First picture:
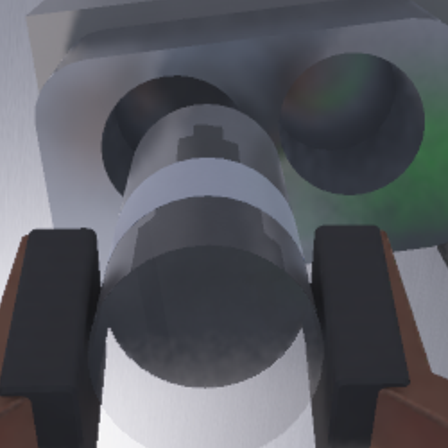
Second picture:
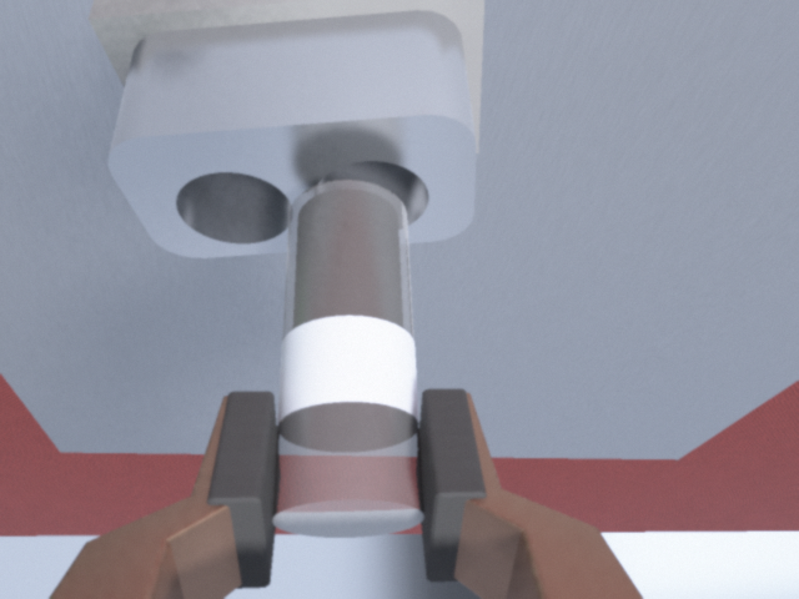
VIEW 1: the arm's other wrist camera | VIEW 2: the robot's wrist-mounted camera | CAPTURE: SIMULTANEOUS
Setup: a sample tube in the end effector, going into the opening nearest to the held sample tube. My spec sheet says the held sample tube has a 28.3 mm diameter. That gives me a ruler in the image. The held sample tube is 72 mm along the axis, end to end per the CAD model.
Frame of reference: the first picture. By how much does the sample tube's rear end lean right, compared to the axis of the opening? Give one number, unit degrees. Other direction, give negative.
0
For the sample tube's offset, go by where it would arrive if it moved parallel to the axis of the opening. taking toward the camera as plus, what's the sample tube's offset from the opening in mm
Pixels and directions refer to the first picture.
-3 mm
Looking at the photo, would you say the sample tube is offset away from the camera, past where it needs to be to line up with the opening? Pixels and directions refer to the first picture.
Yes
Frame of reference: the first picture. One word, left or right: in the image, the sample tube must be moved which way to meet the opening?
left
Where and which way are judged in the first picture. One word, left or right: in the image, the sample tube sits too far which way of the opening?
right
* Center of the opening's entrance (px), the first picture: (176, 148)
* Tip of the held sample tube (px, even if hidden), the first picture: (206, 175)
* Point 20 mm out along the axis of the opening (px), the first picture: (173, 179)
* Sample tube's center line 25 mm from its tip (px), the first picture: (206, 221)
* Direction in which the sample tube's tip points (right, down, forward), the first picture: [-0.08, -0.22, 0.97]
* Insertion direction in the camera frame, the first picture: [-0.08, -0.22, 0.97]
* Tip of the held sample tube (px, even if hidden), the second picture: (348, 215)
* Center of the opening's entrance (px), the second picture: (371, 200)
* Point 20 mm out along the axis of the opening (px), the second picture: (373, 266)
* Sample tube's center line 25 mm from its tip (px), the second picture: (348, 304)
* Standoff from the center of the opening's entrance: 7 mm
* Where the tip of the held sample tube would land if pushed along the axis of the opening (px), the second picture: (348, 191)
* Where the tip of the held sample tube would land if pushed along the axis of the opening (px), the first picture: (206, 164)
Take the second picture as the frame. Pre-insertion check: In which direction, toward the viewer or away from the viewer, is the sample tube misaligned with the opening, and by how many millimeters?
Toward the viewer, 3 mm
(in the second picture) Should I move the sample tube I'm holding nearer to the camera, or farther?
I should move it farther.
